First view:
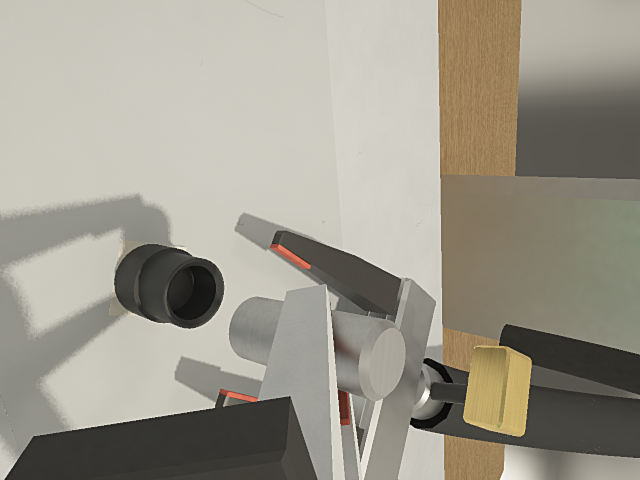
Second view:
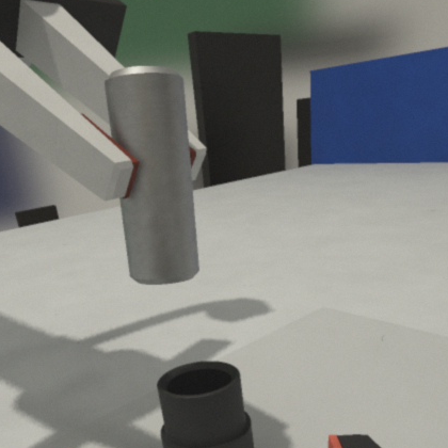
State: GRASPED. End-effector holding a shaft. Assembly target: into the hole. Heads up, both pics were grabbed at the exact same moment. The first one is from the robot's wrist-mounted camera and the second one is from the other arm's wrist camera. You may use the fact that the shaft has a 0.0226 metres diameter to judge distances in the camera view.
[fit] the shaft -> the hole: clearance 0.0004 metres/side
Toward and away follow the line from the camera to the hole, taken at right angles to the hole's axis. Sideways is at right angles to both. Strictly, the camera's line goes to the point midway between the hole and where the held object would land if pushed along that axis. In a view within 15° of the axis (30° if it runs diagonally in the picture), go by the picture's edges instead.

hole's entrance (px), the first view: (196, 293)
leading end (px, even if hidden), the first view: (250, 326)
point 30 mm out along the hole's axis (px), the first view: (242, 307)
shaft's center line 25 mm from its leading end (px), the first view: (299, 339)
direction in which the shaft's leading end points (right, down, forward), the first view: [-0.75, -0.04, 0.66]
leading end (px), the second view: (165, 278)
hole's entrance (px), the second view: (198, 377)
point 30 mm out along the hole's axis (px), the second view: (185, 296)
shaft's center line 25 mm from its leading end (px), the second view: (156, 198)
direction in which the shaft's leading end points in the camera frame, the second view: [0.07, 0.94, 0.33]
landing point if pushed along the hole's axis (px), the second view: (182, 380)
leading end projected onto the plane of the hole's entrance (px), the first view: (192, 306)

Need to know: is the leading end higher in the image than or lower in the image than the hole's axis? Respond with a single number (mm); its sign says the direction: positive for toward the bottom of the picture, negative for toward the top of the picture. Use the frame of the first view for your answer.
5.7

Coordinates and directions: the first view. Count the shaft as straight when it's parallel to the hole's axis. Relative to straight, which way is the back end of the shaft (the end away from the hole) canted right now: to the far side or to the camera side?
Camera side

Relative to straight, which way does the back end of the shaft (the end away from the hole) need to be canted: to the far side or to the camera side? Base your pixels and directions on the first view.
Far side

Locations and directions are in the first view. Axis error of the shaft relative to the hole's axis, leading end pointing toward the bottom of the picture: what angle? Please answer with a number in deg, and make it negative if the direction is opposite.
3

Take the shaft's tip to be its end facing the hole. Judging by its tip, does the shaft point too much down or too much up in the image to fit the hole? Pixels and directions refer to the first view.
down
